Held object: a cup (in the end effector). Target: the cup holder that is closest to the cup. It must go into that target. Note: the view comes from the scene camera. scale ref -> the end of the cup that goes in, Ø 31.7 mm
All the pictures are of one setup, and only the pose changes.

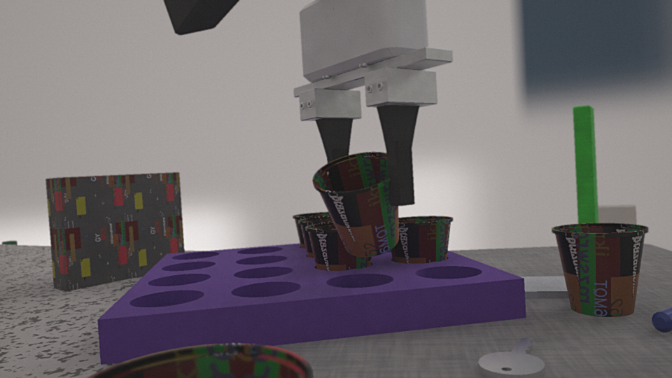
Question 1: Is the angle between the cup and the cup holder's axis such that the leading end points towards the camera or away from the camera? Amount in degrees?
Away, 24.4°
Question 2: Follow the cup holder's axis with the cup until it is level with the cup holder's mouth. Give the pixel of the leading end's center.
(374, 279)
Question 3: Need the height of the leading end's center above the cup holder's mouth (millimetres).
22.5 mm

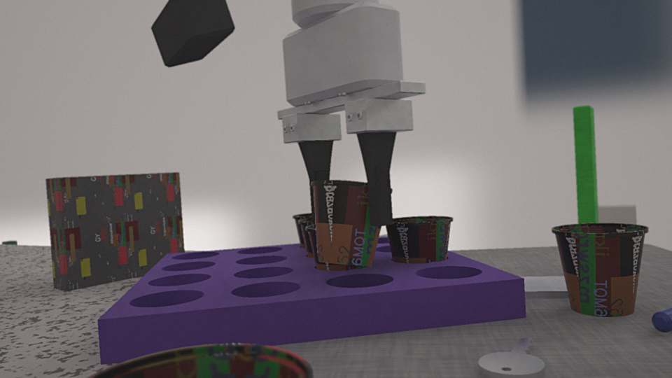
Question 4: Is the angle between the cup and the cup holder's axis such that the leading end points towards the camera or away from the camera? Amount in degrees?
Towards, 8.8°
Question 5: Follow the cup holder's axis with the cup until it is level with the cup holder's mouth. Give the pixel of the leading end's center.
(345, 280)
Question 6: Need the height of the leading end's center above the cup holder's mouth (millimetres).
9.9 mm

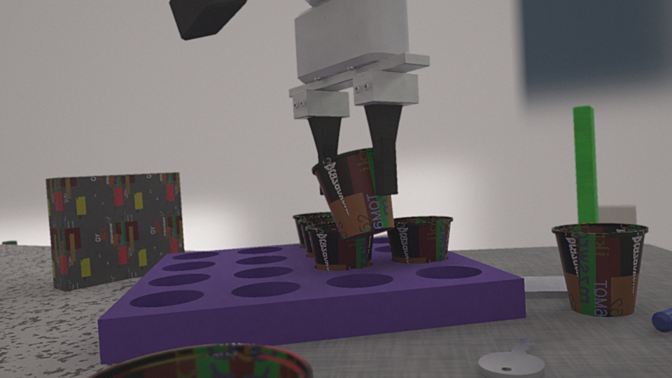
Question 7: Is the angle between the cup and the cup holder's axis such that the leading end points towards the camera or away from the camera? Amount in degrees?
Towards, 12.2°
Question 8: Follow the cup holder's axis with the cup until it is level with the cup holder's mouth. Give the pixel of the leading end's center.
(371, 277)
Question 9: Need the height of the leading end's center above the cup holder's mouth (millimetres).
25.8 mm

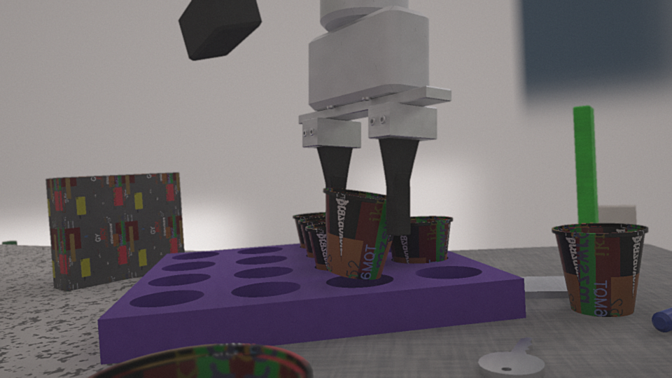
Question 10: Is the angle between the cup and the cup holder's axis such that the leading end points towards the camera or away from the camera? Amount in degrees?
Away, 1.9°
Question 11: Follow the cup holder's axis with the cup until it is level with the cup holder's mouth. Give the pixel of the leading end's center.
(354, 280)
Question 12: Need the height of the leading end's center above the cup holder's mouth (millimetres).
5.0 mm

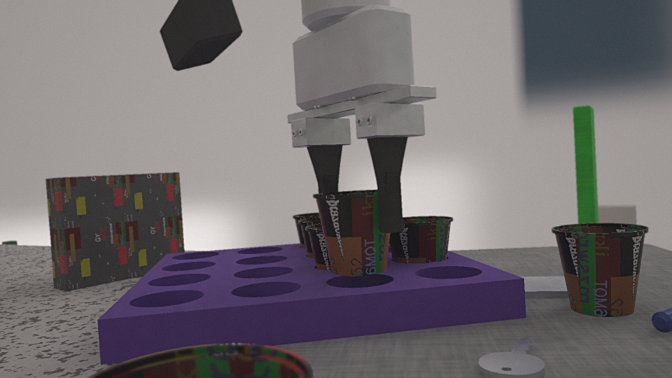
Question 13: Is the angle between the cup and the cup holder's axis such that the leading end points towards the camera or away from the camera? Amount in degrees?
0.0°
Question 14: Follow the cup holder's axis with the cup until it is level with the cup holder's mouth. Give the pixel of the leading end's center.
(359, 280)
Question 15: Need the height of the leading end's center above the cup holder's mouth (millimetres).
5.7 mm

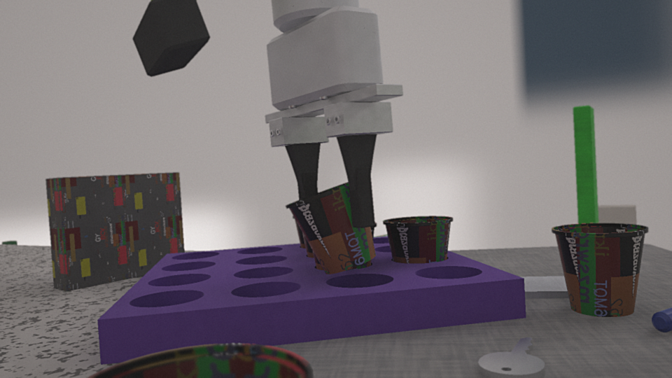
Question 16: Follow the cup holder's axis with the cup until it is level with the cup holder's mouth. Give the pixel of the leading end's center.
(351, 278)
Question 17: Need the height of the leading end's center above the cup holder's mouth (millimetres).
8.9 mm

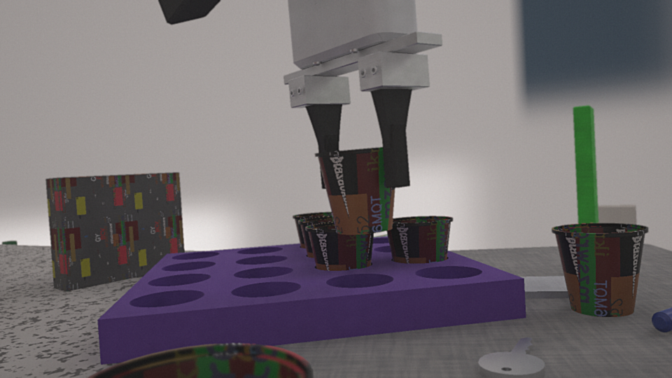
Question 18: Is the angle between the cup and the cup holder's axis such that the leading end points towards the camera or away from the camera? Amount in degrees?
Away, 1.4°
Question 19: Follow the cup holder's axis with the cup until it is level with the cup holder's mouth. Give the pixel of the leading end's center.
(367, 282)
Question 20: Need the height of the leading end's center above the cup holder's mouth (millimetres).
29.8 mm

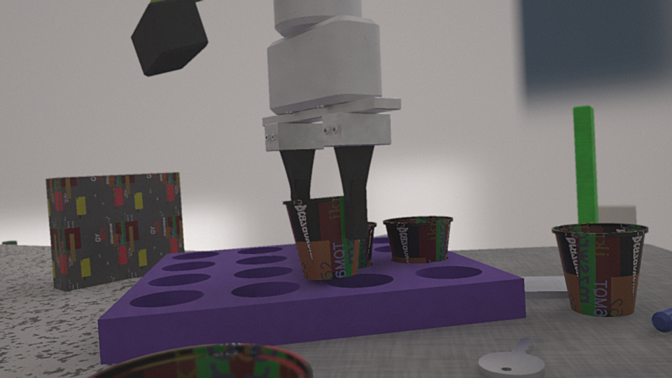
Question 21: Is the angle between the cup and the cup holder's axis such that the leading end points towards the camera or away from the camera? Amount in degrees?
Towards, 2.5°
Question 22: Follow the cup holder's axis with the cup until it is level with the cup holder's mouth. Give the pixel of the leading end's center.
(331, 280)
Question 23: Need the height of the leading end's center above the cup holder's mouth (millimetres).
3.4 mm
